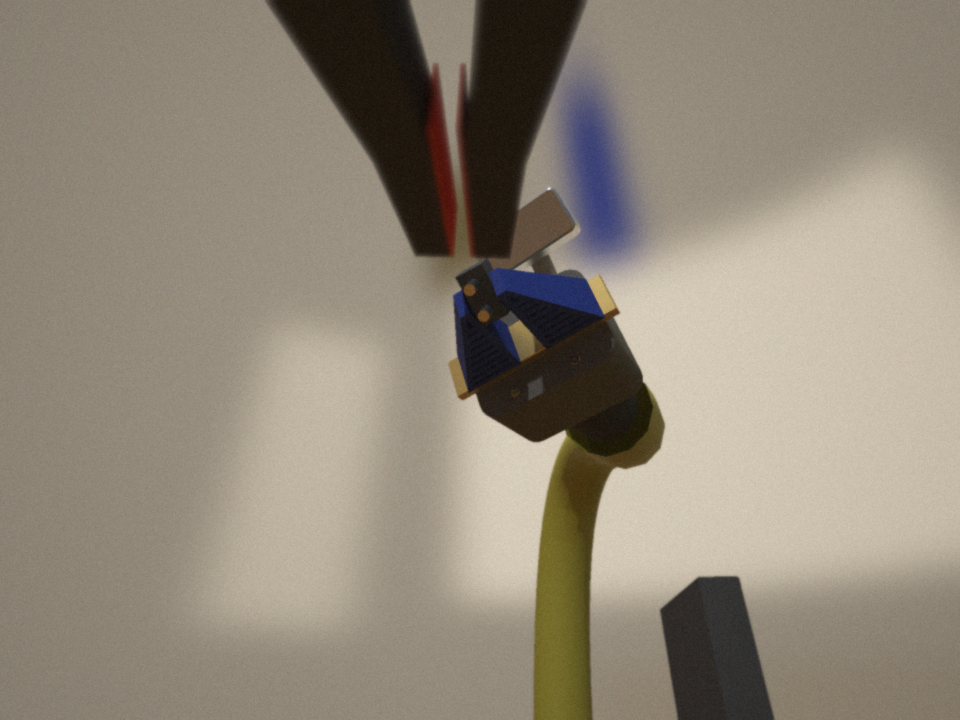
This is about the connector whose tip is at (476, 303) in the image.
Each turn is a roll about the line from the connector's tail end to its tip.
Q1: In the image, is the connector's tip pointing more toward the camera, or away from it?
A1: Toward
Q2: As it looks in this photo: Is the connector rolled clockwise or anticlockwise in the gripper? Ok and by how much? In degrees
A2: Clockwise, 4°
